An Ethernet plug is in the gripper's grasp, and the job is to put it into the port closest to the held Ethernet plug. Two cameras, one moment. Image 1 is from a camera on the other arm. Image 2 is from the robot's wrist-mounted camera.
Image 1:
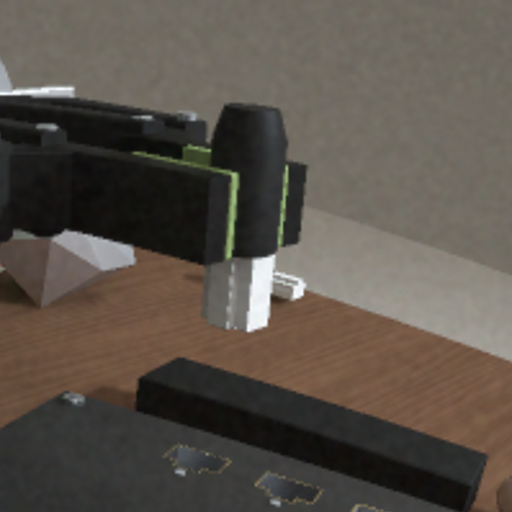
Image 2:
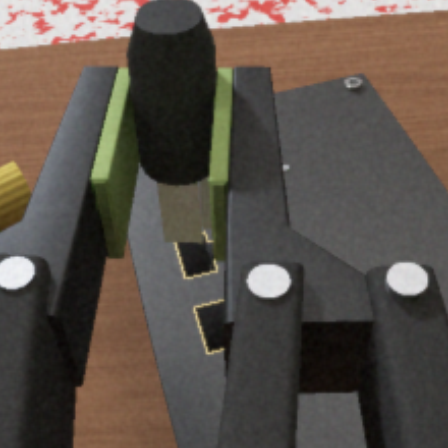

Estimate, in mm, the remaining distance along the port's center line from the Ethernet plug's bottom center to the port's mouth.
30.6 mm
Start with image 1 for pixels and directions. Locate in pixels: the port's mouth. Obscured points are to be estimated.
(197, 458)
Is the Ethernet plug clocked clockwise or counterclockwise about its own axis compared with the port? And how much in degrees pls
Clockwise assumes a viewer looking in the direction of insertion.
Clockwise, 16°
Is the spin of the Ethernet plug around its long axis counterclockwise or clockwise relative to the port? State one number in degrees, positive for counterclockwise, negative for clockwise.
-16
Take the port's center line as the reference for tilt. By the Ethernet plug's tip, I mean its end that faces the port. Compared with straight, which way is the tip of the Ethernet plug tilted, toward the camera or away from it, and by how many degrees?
Away from the camera, 2°
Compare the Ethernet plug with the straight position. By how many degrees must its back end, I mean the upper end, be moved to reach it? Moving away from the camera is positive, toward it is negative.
+2°
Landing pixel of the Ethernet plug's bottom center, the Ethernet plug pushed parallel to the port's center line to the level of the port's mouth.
(213, 459)
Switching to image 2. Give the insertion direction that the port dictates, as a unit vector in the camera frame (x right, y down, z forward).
[0.06, 0.81, 0.58]
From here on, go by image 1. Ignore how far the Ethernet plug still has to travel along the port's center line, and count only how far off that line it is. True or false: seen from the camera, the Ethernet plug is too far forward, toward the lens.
False
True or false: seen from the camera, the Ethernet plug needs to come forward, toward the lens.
True
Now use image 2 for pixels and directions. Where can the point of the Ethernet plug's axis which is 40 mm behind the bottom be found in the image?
(169, 31)
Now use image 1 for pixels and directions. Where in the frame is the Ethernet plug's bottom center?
(233, 321)
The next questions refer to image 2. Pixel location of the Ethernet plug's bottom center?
(185, 219)
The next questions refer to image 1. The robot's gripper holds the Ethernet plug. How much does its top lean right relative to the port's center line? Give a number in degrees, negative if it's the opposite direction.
-3
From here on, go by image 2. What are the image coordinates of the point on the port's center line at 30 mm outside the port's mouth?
(200, 229)
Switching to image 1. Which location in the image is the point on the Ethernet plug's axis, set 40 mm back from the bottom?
(251, 121)
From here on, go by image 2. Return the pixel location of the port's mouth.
(217, 325)
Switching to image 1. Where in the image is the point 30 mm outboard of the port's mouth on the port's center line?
(216, 323)
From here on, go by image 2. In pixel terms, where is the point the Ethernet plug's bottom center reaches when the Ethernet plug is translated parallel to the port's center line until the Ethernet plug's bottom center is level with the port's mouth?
(205, 317)
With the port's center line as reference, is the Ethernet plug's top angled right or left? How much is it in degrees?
Right, 3°
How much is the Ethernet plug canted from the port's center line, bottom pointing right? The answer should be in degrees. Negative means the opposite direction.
-3
